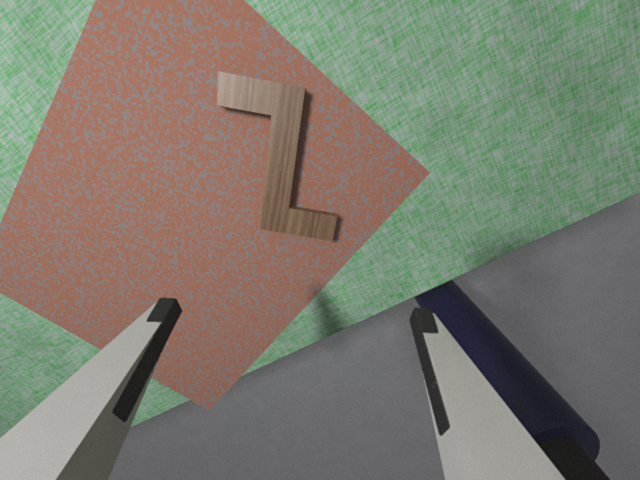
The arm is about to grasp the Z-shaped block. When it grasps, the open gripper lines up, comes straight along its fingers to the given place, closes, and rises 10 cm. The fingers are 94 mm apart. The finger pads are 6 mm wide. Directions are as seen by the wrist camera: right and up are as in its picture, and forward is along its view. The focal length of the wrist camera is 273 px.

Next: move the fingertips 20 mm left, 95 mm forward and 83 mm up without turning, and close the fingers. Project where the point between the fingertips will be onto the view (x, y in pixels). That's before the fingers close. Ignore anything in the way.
[280, 167]

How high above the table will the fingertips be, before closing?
7 mm

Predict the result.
It's held firmly, and lifts cleanly.

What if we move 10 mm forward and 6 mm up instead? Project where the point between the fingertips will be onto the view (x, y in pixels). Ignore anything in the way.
[298, 290]

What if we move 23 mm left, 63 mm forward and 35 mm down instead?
[268, 338]

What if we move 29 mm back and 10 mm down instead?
[286, 367]

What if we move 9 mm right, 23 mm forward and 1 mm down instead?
[317, 299]

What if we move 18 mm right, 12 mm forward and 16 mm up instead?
[336, 267]

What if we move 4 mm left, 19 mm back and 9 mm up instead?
[277, 296]

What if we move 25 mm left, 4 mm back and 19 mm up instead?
[231, 263]

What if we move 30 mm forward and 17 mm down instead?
[300, 326]
